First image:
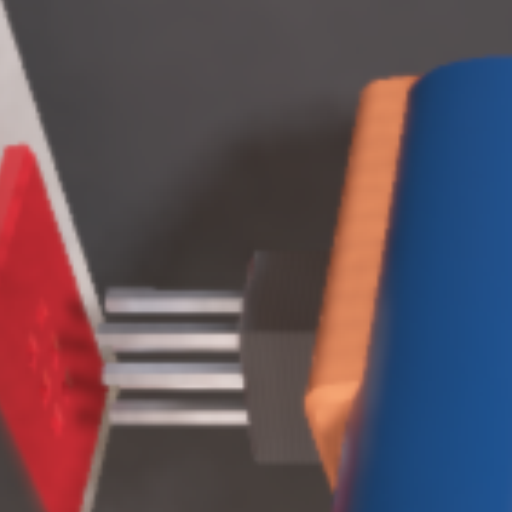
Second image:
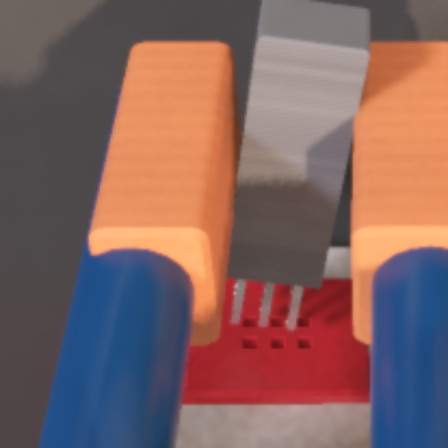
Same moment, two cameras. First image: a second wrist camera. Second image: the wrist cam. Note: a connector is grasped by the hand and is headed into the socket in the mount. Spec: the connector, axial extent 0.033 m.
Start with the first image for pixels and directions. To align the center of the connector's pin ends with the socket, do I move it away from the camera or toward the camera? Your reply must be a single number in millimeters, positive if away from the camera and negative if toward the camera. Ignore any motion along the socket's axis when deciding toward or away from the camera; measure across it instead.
1.5
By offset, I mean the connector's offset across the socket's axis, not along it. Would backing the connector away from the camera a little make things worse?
No
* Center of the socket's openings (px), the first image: (50, 369)
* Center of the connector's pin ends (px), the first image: (109, 356)
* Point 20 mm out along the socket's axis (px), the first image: (450, 346)
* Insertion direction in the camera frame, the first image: [-1.00, 0.06, 0.01]
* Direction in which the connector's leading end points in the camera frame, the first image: [-1.00, -0.01, -0.05]
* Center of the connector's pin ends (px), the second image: (263, 313)
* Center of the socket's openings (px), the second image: (277, 331)
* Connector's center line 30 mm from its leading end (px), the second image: (309, 56)
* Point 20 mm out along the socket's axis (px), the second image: (286, 174)
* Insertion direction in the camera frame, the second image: [-0.10, 0.78, 0.61]
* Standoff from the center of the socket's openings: 3.4 mm
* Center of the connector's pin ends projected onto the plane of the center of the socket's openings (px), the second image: (262, 337)
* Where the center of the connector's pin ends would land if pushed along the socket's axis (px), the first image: (40, 360)
